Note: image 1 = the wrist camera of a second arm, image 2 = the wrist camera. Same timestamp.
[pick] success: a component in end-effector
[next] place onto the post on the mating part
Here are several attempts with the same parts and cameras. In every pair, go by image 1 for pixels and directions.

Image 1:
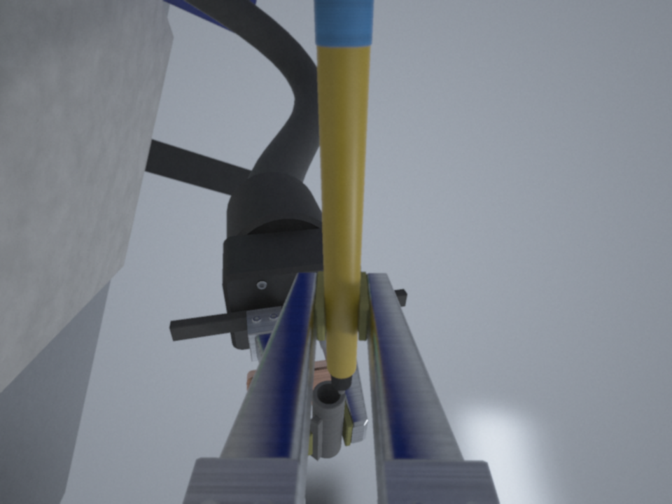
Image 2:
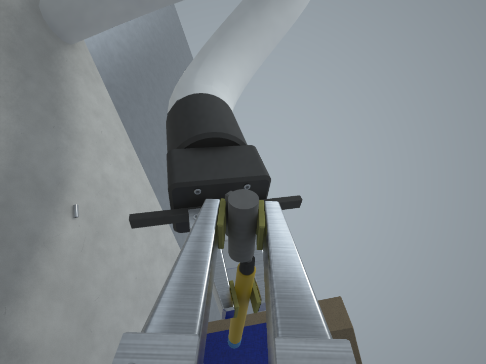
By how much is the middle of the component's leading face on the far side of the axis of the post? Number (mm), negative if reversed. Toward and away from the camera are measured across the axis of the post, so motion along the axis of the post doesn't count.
1.3
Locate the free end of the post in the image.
(341, 391)
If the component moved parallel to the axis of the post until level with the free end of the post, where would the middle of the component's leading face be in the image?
(328, 388)
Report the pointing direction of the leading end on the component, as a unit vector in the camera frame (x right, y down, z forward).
[0.04, -0.85, -0.53]

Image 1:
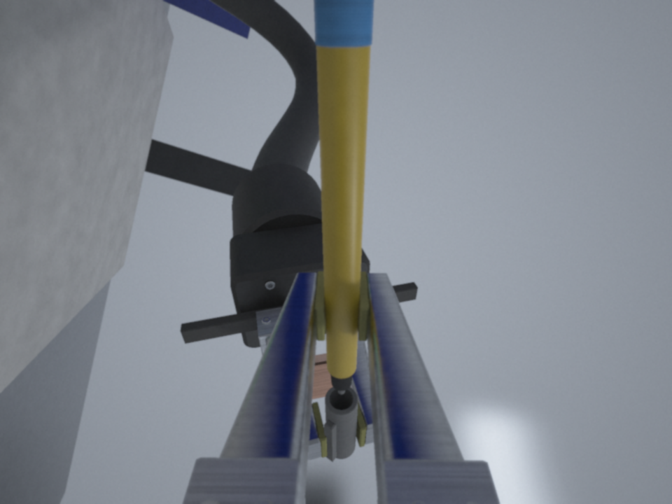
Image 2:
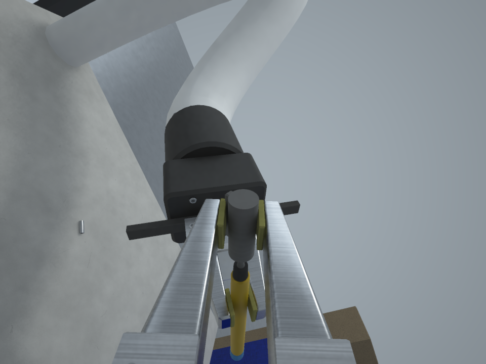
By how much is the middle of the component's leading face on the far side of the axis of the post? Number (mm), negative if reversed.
0.0
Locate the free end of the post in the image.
(341, 391)
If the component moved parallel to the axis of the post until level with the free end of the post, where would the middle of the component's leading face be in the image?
(341, 391)
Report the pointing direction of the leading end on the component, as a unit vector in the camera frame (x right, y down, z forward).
[0.00, -0.82, -0.58]
